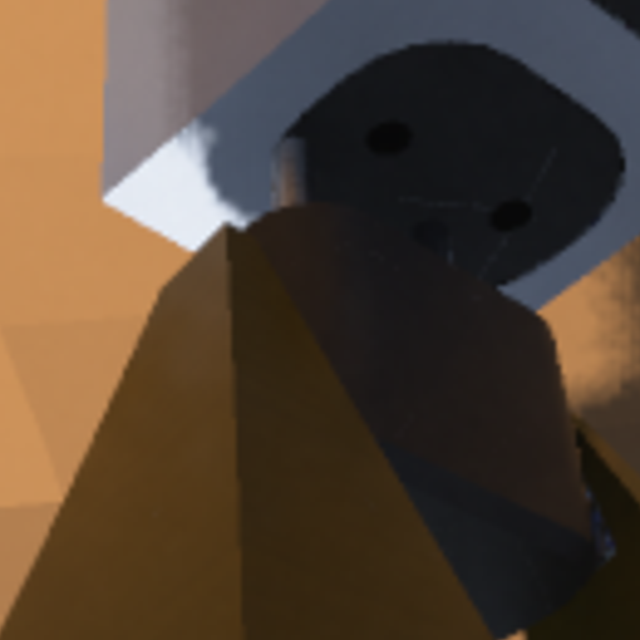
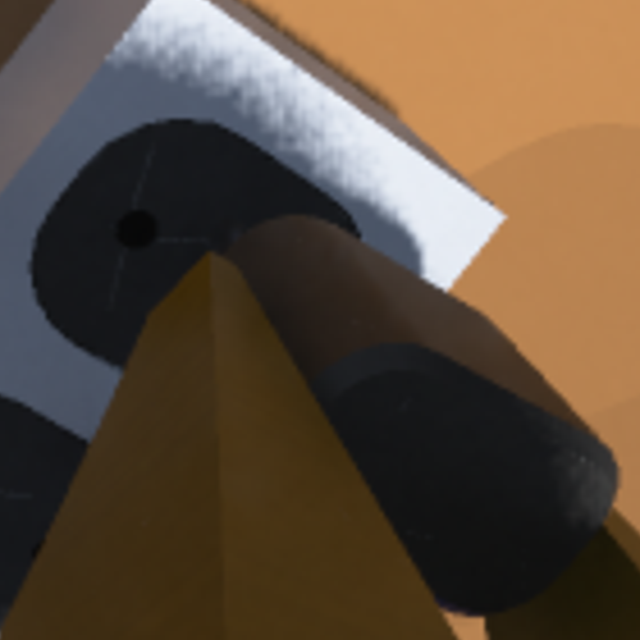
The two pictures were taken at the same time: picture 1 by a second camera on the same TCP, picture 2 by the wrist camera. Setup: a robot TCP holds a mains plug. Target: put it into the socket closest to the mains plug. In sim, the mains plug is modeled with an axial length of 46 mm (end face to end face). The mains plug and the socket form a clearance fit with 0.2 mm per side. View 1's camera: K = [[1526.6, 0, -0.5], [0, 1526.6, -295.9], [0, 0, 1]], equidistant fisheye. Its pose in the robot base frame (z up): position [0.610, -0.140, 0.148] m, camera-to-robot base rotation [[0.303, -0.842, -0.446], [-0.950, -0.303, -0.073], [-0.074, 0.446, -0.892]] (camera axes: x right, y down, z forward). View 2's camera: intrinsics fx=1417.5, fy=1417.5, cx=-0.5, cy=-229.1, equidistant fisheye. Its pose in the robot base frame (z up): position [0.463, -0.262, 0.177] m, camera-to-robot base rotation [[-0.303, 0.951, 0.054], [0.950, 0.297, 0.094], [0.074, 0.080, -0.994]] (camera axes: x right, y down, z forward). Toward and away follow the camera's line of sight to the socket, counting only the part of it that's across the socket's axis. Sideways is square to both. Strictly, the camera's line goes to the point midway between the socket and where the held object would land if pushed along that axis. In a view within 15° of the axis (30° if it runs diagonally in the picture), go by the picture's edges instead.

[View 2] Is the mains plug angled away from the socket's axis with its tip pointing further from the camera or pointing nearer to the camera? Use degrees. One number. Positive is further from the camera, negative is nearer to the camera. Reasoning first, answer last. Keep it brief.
Tip at (291, 271)
30 mm back along its center line: (385, 407)
If it were straight, that would be at (375, 399)
The difference has a component of 12.1 px further from the camera
At about 8.37 px/mm, that's 12.1 / 8.37 = 1.4 mm
Its back end leans asin(1.4 / 30) = 3° that way, so its tip points nearer to the camera
Answer: -3
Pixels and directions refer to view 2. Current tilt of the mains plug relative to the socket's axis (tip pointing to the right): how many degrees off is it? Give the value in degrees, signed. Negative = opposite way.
-1
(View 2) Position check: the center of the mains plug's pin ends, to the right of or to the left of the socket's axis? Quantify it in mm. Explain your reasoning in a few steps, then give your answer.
Tip at (291, 271), socket at (202, 272)
Gap along the axis ≈ 1.7 mm
Pushed straight in, it lands at (287, 264)
Its miss has a component of 77.0 px to the right
Scale that way ≈ 8.95 px/mm
Offset = 77.0 / 8.95 = 8.6 mm
Answer: 8.6 mm right
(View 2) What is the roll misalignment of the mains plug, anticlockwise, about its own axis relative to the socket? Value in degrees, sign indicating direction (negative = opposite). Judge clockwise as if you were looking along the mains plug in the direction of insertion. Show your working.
Across its tip, its midline runs from (280, 285) to (302, 256)
Matched to the socket, that would run from (279, 285) to (303, 256)
So it's rolled about 2° anticlockwise
Answer: 2
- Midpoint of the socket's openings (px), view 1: (452, 178)
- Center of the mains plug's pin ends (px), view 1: (361, 191)
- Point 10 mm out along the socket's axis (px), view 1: (467, 247)
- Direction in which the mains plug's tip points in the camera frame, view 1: [0.11, -0.41, 0.90]
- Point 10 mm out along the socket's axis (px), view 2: (222, 311)
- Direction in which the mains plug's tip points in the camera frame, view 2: [-0.11, -0.11, 0.99]
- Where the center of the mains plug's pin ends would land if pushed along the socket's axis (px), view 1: (360, 180)
